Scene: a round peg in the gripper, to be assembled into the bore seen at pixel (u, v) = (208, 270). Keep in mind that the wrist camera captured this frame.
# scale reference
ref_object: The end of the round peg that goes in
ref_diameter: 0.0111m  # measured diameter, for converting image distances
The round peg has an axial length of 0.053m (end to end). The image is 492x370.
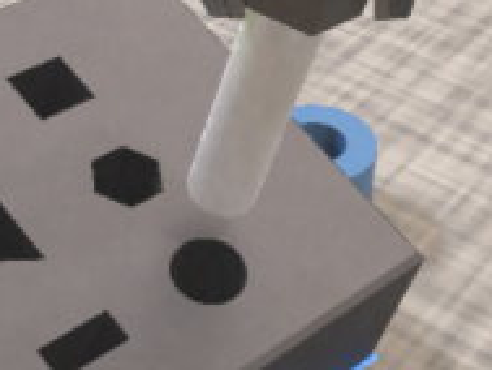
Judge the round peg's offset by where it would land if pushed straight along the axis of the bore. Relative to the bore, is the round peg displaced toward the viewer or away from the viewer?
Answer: Away from the viewer
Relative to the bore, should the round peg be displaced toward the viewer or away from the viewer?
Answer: Toward the viewer
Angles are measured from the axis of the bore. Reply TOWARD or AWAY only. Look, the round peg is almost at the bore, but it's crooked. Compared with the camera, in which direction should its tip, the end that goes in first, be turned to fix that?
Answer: AWAY
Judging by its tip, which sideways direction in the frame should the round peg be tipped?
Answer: Right
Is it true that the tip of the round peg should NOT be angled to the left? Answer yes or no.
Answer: yes
